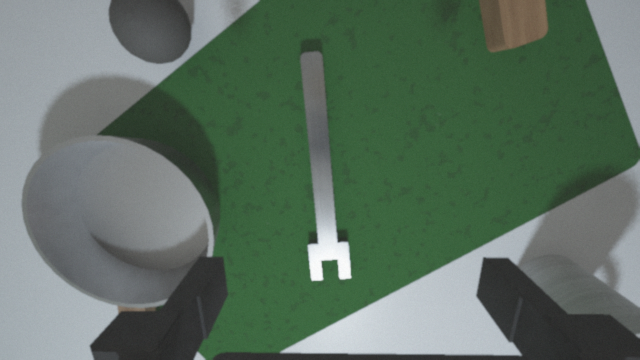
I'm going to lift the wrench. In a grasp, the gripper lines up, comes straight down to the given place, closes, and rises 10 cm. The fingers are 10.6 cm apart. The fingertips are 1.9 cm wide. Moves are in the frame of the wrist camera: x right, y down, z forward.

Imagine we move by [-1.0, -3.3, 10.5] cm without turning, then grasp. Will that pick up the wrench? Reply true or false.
true

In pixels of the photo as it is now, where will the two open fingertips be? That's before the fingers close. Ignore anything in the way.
[256, 189] and [392, 188]

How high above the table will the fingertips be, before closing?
0.6 cm

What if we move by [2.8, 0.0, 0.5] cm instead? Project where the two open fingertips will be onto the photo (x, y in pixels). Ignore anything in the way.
[293, 272] and [538, 273]

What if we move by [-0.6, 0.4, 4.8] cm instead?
[241, 256] and [423, 257]

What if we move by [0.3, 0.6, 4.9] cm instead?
[258, 258] and [438, 259]

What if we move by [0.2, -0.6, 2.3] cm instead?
[245, 248] and [458, 248]

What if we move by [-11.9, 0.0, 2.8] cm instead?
[14, 258] and [216, 259]
